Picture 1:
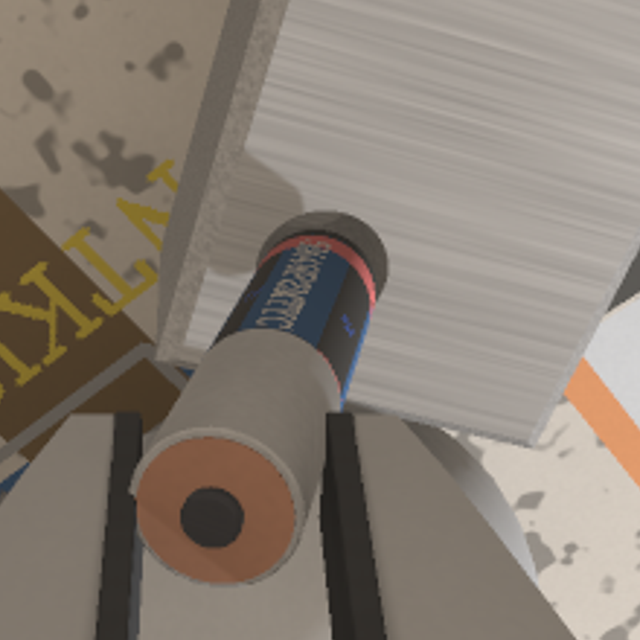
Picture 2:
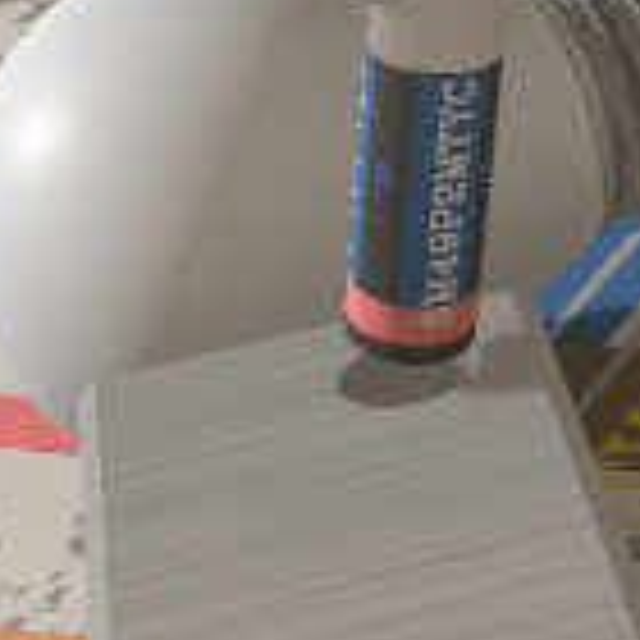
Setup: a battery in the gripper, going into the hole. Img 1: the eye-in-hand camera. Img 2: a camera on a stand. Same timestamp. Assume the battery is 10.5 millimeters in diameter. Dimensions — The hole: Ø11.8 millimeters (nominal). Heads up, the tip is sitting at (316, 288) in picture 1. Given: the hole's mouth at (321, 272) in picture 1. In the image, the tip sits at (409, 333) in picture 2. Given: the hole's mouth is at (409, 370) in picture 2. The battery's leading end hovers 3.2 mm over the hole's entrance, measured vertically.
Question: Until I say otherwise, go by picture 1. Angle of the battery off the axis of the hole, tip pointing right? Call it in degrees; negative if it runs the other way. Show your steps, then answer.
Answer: Tip at (316, 288)
30 mm back along its center line: (256, 420)
If it were straight, that would be at (345, 500)
The difference has a component of 75.6 px left
At about 14.7 px/mm, that's 75.6 / 14.7 = 5.1 mm
Its tail end leans asin(5.1 / 30) = 10° that way, so its tip points right
Answer: 10

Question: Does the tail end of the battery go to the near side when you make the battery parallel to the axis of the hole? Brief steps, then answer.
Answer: Tip at (316, 288)
30 mm back along its center line: (256, 420)
If it were straight, that would be at (345, 500)
The difference has a component of 80.4 px to the near side
At about 11.83 px/mm, that's 80.4 / 11.83 = 6.8 mm
Its tail end leans asin(6.8 / 30) = 13° that way, so its tip points to the far side
Answer: No
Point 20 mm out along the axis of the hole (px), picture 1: (339, 396)
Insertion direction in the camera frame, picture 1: [0.00, -0.63, 0.78]
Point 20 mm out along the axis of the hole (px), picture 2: (359, 146)
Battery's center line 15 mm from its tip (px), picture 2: (424, 170)
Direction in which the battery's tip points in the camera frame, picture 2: [-0.14, 0.89, 0.44]
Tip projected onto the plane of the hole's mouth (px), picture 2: (417, 368)
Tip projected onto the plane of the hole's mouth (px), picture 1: (314, 270)

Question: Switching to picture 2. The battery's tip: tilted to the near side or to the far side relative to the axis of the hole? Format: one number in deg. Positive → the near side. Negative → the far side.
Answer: -7
